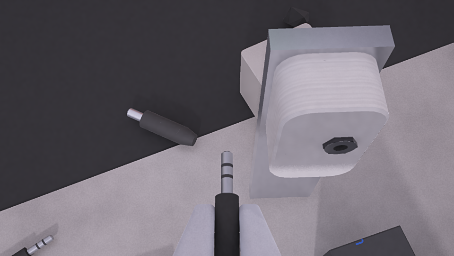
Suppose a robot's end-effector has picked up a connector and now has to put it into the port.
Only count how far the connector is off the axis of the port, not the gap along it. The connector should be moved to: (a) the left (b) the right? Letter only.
b
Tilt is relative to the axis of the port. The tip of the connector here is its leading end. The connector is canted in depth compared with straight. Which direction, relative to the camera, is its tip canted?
Away from the camera
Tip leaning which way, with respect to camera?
Away from the camera.
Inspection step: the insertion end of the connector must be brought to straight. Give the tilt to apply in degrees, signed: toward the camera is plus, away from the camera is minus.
5°
